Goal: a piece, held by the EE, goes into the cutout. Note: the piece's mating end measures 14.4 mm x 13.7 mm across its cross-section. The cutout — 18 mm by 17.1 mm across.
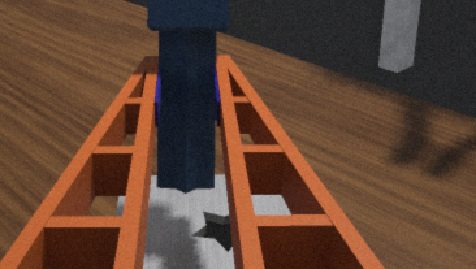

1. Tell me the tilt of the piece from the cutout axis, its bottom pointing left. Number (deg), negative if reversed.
+1

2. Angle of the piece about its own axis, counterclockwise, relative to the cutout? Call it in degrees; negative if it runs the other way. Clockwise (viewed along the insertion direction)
-1

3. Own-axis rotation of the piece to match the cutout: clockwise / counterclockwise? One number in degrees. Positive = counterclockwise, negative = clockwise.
+1

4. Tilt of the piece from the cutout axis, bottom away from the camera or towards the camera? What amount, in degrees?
19 degrees towards

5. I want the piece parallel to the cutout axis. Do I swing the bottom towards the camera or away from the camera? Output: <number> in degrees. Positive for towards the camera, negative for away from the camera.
-19
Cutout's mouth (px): (225, 228)
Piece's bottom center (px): (185, 185)
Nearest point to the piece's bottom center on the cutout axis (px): (226, 185)
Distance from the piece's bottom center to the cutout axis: 10 mm
